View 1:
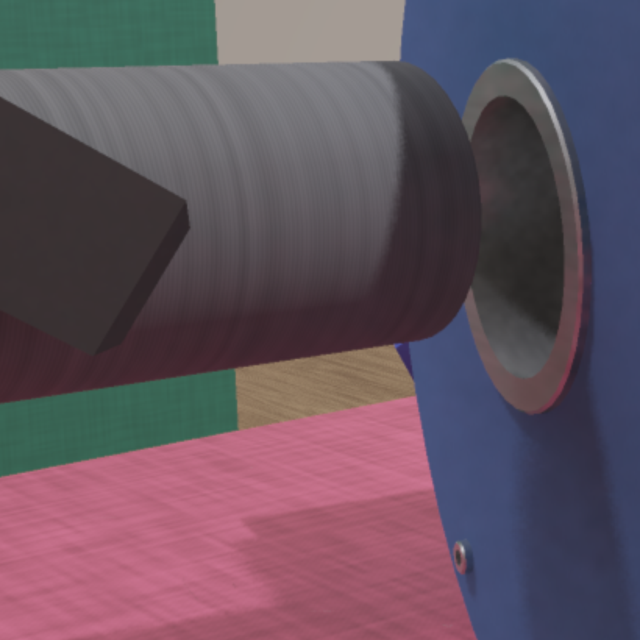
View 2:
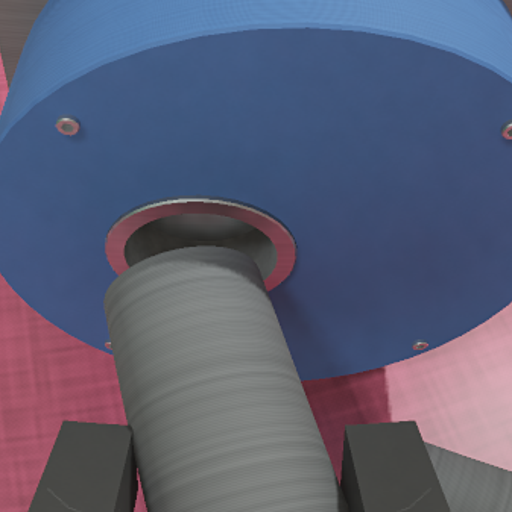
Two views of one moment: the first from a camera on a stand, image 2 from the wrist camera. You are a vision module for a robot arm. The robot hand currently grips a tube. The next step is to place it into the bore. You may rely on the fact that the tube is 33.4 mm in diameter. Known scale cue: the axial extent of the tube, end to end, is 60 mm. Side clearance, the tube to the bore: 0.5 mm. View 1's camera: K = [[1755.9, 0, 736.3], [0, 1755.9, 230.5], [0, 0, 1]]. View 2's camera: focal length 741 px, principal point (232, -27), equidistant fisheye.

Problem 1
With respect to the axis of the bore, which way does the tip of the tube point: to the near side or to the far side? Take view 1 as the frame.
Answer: Far side
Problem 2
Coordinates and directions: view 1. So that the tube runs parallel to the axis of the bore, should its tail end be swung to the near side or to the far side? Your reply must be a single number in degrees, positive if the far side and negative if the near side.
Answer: +15.3
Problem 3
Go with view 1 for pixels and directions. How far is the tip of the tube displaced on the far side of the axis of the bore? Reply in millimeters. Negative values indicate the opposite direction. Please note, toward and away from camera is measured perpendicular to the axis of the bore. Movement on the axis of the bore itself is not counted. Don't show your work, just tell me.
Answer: +2.5
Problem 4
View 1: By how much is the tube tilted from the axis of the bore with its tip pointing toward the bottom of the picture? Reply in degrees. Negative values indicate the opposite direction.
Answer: -1.0
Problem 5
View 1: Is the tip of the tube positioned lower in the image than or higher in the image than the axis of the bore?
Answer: Higher
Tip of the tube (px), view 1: (400, 201)
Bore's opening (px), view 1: (510, 237)
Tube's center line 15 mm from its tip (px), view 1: (286, 211)
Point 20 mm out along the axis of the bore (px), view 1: (347, 251)
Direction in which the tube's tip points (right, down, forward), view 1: [0.73, -0.09, 0.68]
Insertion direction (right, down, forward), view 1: [0.88, -0.08, 0.46]
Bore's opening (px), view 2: (200, 258)
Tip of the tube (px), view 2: (183, 293)
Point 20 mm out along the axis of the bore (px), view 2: (197, 335)
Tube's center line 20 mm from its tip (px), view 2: (206, 375)
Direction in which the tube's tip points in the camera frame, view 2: [-0.26, -0.53, 0.81]
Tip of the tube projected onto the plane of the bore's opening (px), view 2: (186, 245)
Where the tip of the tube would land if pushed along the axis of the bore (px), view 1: (500, 194)
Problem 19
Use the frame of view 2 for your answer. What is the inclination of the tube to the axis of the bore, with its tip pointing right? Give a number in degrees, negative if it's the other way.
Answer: -15.3
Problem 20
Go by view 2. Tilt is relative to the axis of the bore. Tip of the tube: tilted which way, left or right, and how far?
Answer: 15.3° to the left
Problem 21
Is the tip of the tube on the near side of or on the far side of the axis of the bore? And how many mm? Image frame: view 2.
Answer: 4.8 mm to the near side
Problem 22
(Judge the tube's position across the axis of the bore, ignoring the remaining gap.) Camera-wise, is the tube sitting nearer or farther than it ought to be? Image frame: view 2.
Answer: nearer
